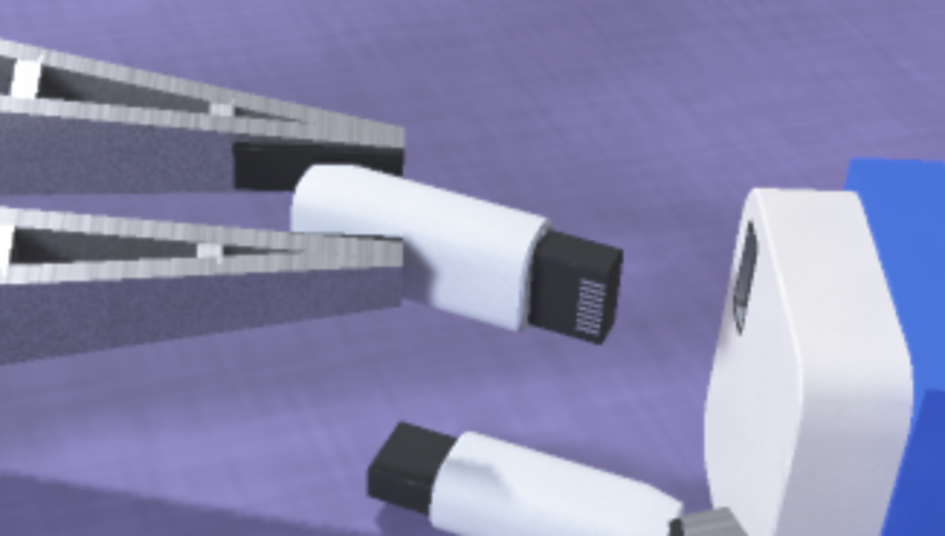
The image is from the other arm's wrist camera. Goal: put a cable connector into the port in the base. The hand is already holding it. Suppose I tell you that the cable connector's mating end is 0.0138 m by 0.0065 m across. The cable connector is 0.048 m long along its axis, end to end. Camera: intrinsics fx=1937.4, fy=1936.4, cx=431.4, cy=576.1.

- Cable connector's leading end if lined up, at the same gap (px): (603, 272)
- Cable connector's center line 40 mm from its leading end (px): (357, 226)

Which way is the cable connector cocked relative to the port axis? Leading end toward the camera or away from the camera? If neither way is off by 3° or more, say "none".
Toward

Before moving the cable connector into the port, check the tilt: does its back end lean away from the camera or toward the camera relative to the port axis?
Away
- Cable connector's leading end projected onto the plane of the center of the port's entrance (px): (759, 303)

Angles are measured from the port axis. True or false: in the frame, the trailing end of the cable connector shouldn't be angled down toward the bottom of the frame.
False

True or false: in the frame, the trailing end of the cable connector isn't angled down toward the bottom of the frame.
True
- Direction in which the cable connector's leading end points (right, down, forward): [0.92, 0.30, -0.24]

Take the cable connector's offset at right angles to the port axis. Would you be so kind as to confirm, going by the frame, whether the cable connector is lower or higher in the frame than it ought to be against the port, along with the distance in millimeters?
Lower, 3.6 mm

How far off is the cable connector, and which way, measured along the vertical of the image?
3.6 mm toward the bottom

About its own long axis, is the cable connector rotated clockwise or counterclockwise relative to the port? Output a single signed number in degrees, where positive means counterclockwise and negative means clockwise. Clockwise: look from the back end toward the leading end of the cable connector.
-3.4
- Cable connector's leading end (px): (612, 298)
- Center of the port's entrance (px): (745, 277)

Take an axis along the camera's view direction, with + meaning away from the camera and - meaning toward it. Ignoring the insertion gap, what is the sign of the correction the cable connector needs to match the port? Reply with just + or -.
+

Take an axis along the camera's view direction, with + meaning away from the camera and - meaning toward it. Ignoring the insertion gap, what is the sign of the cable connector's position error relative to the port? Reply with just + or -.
-
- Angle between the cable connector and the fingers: 23.3°
